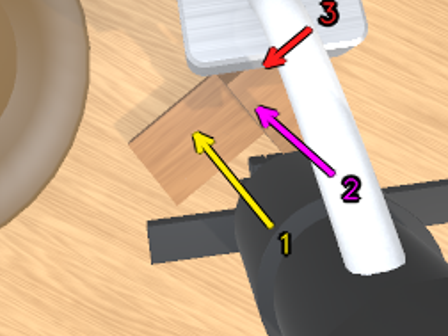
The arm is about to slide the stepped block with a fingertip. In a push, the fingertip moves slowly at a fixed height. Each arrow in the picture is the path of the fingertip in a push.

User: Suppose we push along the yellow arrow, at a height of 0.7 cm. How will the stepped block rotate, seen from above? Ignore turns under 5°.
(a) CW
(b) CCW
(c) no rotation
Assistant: a

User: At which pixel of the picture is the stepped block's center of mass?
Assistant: (251, 101)

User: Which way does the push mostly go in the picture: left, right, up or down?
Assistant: up
